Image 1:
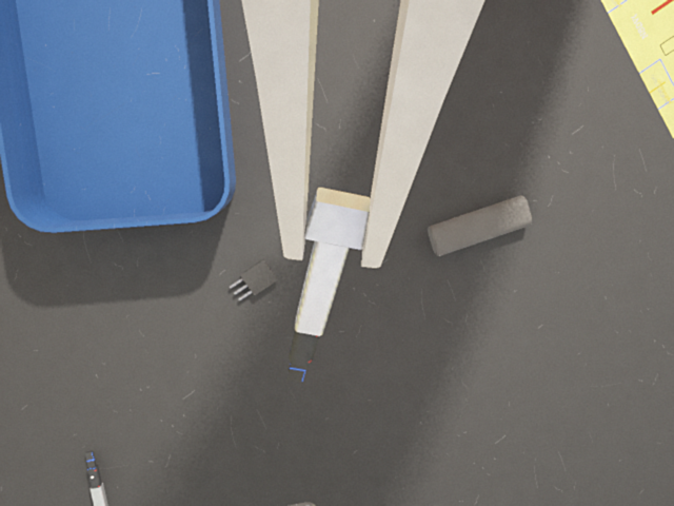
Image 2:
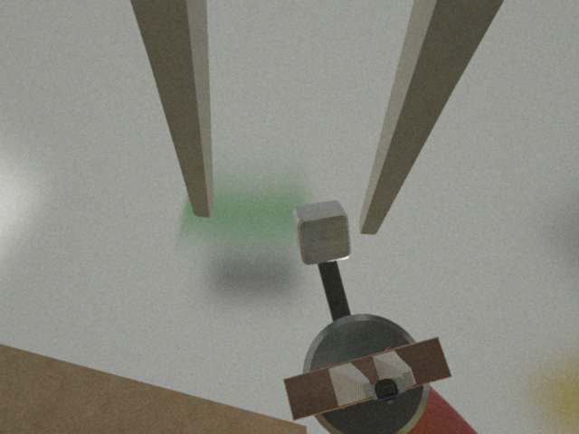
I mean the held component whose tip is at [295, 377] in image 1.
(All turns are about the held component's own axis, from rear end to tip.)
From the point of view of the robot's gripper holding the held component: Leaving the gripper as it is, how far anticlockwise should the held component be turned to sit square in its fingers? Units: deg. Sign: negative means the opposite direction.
0
